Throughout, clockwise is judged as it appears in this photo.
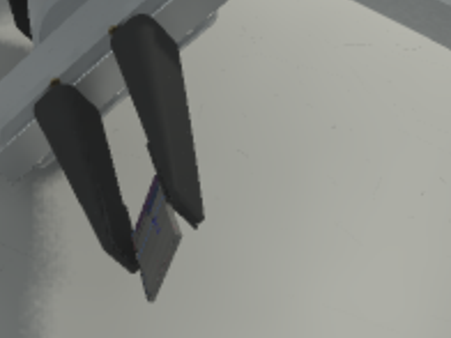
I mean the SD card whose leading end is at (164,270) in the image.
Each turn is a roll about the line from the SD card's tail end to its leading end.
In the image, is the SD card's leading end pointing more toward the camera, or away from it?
toward

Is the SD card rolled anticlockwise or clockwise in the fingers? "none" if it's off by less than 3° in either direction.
anticlockwise
